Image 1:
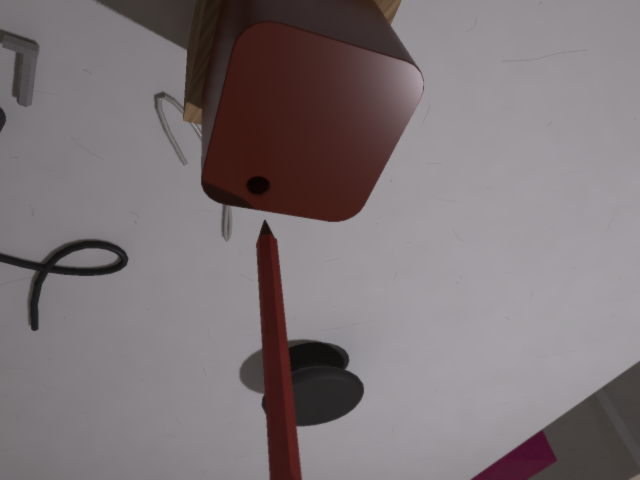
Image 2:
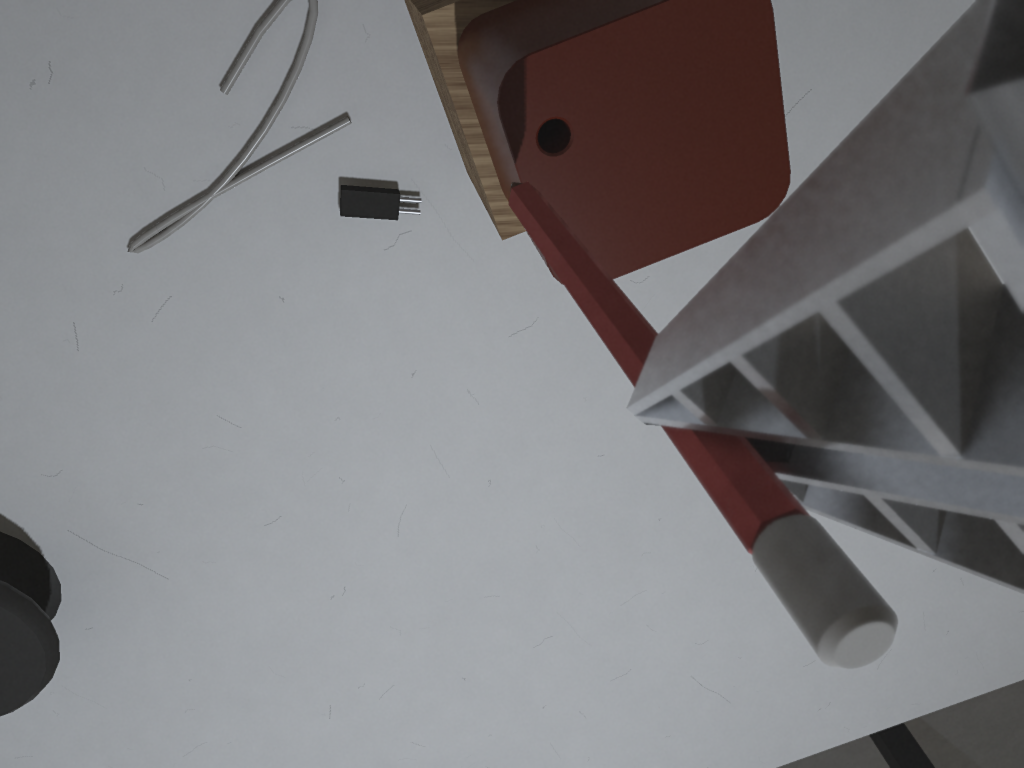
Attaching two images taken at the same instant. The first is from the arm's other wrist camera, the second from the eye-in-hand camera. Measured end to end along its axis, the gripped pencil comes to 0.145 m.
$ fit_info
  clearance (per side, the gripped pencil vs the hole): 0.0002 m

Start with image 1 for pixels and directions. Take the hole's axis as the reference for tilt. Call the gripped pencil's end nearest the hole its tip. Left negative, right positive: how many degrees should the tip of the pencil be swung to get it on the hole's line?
-2°
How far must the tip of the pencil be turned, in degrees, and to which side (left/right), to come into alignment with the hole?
2 degrees, left
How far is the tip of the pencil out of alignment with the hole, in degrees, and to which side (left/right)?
2 degrees, right
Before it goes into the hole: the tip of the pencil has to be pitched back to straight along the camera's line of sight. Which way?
Toward the lens
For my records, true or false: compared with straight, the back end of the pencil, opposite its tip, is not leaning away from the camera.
True
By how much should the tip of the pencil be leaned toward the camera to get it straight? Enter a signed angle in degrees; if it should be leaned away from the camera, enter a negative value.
2°
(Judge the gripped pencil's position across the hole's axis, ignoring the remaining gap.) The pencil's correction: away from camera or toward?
Toward the camera.
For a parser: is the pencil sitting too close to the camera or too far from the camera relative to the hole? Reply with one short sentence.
It is too far from the camera.
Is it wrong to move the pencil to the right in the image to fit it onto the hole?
Yes
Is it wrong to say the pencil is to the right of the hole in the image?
No
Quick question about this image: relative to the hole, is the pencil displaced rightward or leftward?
It's displaced rightward.
